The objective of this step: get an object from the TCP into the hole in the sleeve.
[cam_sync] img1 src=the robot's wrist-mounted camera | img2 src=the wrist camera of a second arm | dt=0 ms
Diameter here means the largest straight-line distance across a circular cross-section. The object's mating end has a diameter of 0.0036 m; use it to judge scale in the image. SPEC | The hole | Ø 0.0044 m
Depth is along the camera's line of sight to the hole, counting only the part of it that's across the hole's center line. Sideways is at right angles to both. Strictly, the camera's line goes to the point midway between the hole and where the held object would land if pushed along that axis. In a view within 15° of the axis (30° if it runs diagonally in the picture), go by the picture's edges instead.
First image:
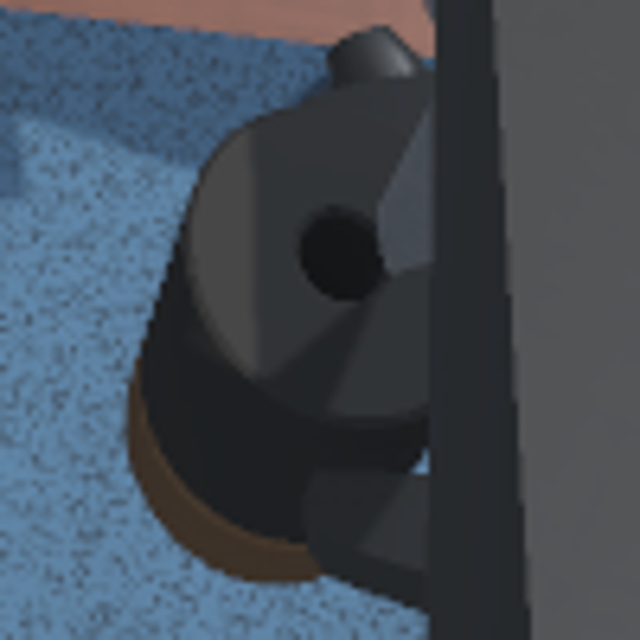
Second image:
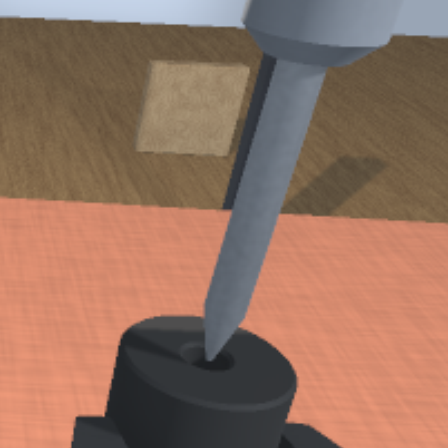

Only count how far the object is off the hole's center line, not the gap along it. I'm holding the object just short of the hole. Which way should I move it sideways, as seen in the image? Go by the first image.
Left.
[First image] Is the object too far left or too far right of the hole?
right
